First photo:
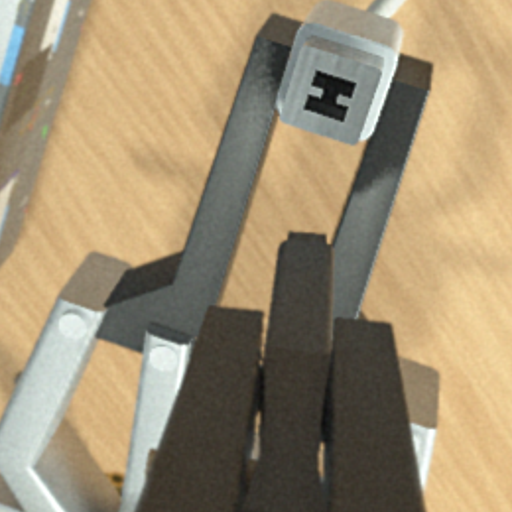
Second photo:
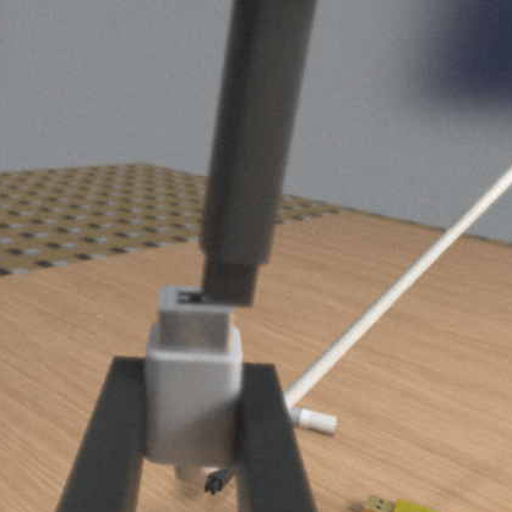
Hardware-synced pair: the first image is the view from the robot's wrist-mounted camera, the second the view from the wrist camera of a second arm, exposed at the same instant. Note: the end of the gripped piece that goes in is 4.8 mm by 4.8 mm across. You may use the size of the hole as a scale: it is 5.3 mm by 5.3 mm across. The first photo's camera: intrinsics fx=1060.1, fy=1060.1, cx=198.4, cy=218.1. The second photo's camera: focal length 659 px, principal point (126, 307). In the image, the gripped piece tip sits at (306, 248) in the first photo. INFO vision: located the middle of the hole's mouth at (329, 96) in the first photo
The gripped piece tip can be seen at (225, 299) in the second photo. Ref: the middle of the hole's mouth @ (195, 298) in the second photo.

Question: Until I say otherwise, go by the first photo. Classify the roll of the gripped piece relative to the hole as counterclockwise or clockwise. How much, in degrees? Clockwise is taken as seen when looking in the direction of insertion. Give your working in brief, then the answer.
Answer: Across its tip, its midline runs from (287, 247) to (325, 250)
Matched to the hole, that would run from (287, 243) to (324, 254)
So it's rolled about 13° counterclockwise
Answer: counterclockwise, 13°

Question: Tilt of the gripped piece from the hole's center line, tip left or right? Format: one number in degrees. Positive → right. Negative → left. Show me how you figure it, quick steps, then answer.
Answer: Tip at (306, 248)
50 mm back along its center line: (285, 502)
If it were straight, that would be at (230, 484)
The difference has a component of 57.9 px right
At about 12.22 px/mm, that's 57.9 / 12.22 = 4.7 mm
Its rear end leans asin(4.7 / 50) = 5° that way, so its tip points left
Answer: -5

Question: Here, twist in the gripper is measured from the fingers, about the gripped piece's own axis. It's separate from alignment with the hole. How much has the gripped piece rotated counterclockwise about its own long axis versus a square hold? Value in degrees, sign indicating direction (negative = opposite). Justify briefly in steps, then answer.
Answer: Across its tip, its midline runs from (287, 247) to (325, 250)
Square in the fingers, that would run from (287, 247) to (325, 250)
So it's rolled about 0°
Answer: 0

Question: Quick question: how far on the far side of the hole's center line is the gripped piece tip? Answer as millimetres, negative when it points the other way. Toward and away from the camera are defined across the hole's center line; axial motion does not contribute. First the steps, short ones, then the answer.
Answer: The first photo: tip at (306, 248), hole at (329, 96)
The second photo: tip at (225, 299), hole at (195, 298)
Let g be the gap along the axis, d the offset away from the first photo's camera, and s the offset to the right in the first photo
s ≈ 3.6 mm
In the first photo it looks 18.7 mm out along the axis: 0.28 g + 0.96 d - 0.05 s = 18.7
In the second photo it looks 0.0 mm out along the axis: 0.94 g - 0.34 d - 0.01 s = 0.0
Solving: g = 6.5 mm, d = 17.8 mm
Answer: 17.8
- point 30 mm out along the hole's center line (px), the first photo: (297, 174)
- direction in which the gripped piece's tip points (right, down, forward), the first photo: [0.13, -0.39, 0.91]
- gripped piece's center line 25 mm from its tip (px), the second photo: (262, 66)
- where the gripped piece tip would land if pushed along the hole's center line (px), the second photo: (222, 351)
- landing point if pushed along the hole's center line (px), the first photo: (312, 229)
